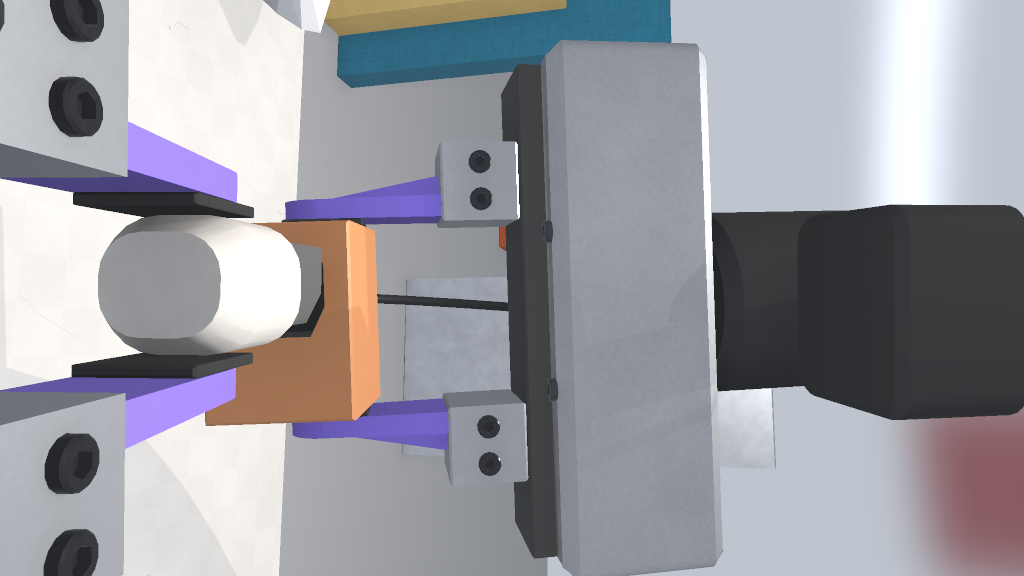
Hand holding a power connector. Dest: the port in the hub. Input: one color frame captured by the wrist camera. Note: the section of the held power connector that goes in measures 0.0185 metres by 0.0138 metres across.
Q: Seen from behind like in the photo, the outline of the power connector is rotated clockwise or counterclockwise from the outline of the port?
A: clockwise

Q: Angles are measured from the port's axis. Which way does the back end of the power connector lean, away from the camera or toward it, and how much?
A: Away from the camera, 3 degrees.

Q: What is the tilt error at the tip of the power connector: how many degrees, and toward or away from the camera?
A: 3° toward the camera

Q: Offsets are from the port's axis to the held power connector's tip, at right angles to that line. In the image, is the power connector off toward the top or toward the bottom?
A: Top

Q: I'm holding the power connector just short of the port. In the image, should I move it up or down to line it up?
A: down

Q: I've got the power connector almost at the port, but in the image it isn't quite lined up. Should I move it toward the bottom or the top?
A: bottom

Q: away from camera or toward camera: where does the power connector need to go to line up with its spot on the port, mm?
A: away from camera, 1.6 mm

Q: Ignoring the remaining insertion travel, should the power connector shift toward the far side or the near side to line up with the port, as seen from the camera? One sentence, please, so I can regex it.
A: It should shift toward the far side.
